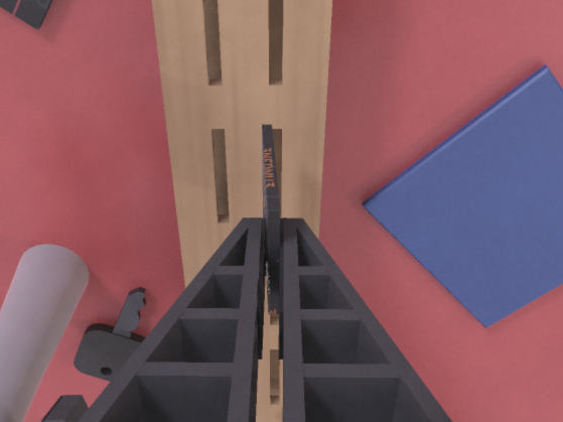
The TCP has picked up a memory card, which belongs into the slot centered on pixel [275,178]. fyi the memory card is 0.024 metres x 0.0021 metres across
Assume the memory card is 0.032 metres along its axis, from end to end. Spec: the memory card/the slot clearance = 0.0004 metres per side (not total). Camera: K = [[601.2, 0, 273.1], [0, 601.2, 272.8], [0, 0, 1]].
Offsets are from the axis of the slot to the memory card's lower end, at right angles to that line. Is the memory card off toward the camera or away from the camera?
toward the camera
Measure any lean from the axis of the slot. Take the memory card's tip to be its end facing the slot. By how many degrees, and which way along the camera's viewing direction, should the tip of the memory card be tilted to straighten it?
1.5° away from the camera
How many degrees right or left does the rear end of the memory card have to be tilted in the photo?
2.0° left.
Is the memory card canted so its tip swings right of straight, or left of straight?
Left
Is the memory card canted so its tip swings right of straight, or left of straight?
Left
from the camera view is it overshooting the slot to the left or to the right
to the left
